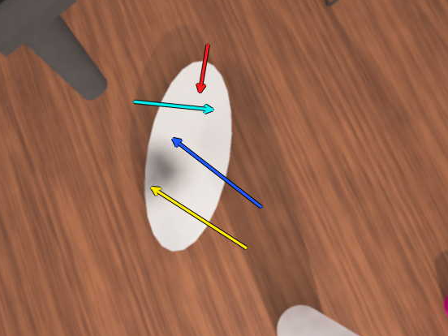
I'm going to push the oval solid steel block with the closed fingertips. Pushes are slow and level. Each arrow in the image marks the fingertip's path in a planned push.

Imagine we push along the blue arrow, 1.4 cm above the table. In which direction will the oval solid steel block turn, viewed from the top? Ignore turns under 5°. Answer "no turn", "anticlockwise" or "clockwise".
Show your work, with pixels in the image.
The push goes from (260, 206) to (173, 139).
In the image, it goes mostly left.
The center of mass is at (188, 153).
The push's line passes through the center of mass.
Pushing left, through the center of mass, slides it with almost no turn.
Answer: no turn
